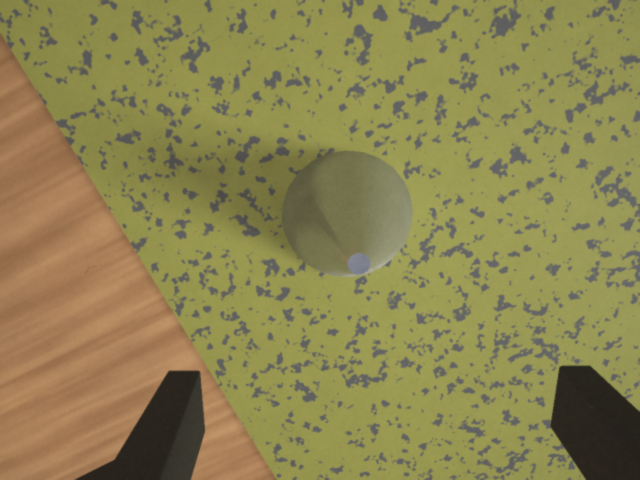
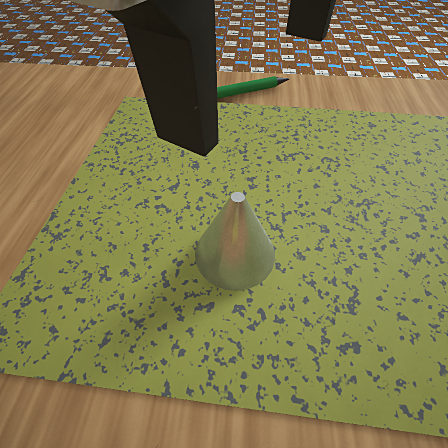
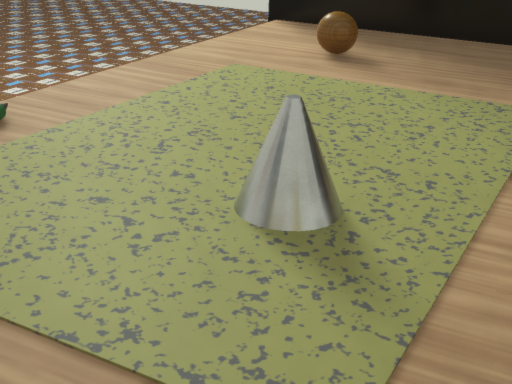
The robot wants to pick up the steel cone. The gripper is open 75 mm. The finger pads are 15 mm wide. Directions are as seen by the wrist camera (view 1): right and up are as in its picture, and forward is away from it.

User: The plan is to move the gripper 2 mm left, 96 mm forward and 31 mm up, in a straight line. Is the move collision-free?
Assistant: Yes

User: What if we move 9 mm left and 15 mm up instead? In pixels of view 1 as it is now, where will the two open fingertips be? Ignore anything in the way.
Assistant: [158, 330] and [510, 326]

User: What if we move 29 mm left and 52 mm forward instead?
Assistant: [146, 350] and [388, 347]

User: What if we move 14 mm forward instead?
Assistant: [215, 384] and [529, 380]
